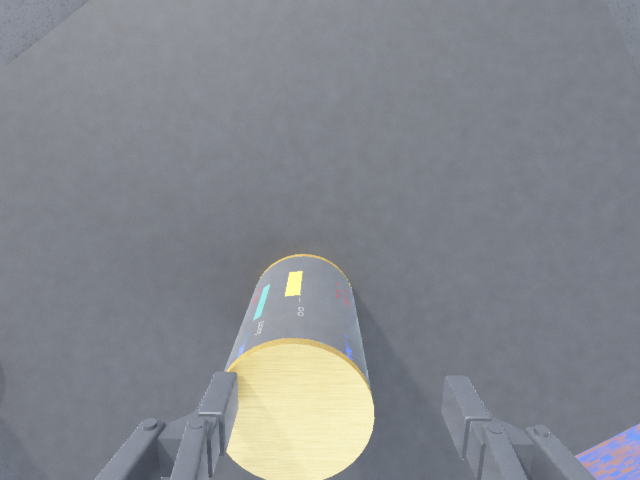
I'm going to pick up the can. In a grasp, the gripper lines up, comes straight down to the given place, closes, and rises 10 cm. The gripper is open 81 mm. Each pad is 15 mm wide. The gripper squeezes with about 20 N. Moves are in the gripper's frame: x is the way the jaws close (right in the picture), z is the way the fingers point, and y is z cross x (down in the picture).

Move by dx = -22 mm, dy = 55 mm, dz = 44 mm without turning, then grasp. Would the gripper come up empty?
Yes

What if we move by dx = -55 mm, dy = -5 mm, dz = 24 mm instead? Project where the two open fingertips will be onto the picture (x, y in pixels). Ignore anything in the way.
(122, 346) and (305, 349)

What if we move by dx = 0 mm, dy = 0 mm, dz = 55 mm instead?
(256, 329) and (415, 332)

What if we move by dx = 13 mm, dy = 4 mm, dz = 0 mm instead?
(271, 399) and (475, 403)

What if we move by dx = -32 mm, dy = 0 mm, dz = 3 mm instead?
(159, 385) and (361, 389)

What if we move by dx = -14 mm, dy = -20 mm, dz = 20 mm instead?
(211, 322) and (400, 325)

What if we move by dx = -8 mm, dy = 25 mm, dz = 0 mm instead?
(220, 445) and (417, 448)
